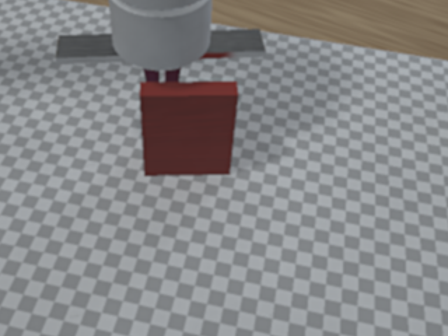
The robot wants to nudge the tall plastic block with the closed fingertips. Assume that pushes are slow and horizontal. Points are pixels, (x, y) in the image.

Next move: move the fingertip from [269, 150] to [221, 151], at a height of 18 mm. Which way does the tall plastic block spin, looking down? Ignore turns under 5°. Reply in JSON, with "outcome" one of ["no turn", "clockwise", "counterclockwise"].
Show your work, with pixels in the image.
In the image, it goes mostly left.
The center of mass is at [187, 131]. Projected to the push's height, it's at [187, 152].
The push's line passes through the center of mass.
Pushing left, through the center of mass, slides it with almost no turn.
Answer: {"outcome": "no turn"}
